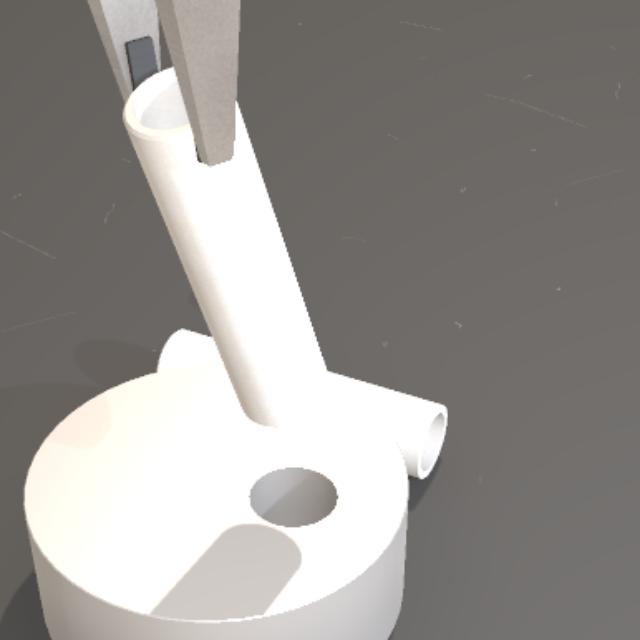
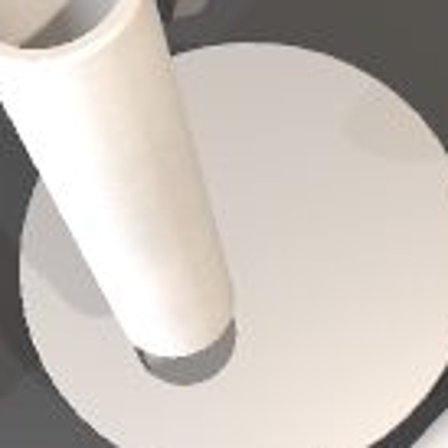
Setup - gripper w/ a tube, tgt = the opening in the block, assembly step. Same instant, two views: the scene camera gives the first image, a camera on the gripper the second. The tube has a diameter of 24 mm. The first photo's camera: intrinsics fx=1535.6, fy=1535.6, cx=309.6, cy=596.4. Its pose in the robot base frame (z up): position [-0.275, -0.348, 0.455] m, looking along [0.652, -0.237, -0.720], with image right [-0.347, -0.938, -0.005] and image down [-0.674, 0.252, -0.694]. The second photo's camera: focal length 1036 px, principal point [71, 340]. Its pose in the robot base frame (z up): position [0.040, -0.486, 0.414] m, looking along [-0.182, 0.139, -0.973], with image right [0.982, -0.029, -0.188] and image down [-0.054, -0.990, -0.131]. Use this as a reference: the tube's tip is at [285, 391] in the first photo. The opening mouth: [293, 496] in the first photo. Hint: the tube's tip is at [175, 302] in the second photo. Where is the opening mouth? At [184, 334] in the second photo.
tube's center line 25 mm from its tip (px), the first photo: [260, 324]
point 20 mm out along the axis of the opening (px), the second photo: [176, 321]
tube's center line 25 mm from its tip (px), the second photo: [152, 245]
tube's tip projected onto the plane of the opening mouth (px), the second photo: [189, 328]
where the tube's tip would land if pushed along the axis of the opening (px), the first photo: [287, 495]
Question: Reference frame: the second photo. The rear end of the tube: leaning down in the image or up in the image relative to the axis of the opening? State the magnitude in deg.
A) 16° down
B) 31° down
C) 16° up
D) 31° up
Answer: C
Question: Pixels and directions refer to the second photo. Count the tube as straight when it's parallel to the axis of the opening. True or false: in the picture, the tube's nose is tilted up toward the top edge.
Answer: False
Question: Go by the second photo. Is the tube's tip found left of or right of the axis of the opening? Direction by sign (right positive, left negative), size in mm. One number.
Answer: 1.2
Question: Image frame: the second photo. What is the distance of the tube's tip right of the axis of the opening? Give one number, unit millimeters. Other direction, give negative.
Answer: 1.2
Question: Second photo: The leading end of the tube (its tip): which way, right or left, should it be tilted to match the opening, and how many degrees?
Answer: Left, 4°
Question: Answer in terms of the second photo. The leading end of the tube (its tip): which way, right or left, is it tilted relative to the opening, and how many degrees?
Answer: Right, 4°
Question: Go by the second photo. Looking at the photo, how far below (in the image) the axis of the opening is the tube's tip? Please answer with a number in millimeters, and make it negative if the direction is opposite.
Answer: -1.4
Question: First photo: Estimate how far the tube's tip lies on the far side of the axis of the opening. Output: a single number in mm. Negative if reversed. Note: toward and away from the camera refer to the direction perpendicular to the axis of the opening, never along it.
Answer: 0.7
